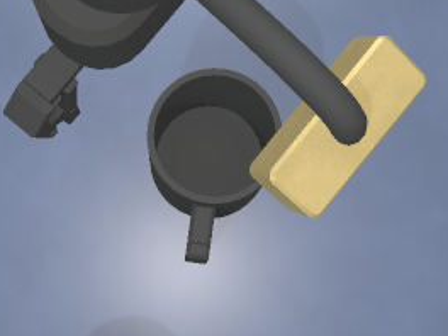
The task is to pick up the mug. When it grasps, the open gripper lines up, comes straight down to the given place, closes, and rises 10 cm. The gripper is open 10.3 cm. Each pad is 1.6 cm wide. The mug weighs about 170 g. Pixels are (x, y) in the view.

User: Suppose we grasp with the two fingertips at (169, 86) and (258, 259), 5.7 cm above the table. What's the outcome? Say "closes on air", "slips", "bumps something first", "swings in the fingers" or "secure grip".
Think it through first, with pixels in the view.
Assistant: Way in: clear.
The fingers overlap it by 2.1 cm from their tips.
Width at the pads: 6.8 cm
Once gripped, the pads press on it head-on.
Weight: about 170 g
Center of mass: (209, 161), 0.5 cm horizontally from the middle of where it's gripped
The pads can hold that.
Answer: secure grip
